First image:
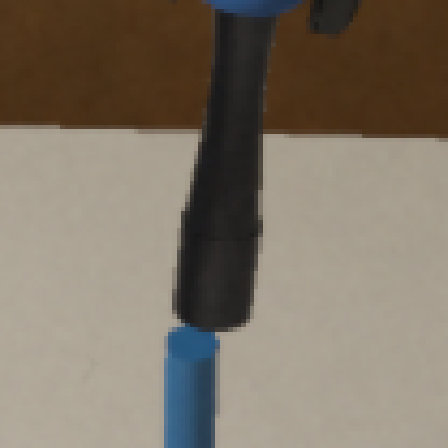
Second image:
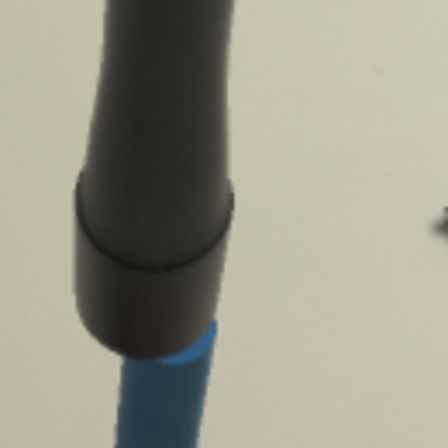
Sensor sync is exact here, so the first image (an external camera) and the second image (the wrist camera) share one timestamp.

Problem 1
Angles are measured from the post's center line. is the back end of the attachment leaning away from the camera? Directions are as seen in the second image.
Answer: no
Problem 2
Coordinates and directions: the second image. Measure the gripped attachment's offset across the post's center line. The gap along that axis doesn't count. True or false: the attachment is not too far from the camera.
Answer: True
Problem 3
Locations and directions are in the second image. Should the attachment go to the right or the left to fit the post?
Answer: It should go to the right.
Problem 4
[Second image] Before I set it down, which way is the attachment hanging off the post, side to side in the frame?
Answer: Left
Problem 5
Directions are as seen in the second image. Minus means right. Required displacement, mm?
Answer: -3 mm
